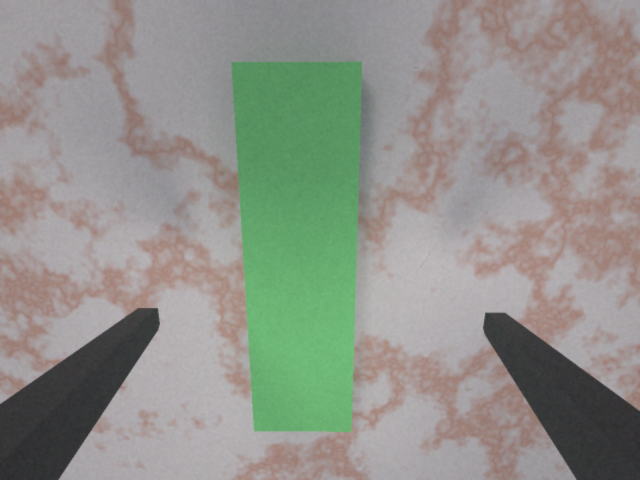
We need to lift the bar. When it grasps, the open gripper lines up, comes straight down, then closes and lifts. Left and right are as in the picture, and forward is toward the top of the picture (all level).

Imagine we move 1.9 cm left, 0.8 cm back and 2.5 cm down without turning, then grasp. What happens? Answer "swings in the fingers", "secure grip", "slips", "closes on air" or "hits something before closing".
closes on air
